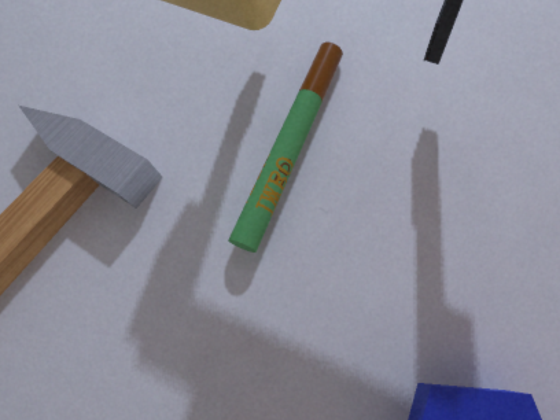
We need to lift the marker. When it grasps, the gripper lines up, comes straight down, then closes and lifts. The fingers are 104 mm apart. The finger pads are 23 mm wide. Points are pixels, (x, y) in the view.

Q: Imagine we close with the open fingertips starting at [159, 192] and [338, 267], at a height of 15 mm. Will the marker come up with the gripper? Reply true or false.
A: false
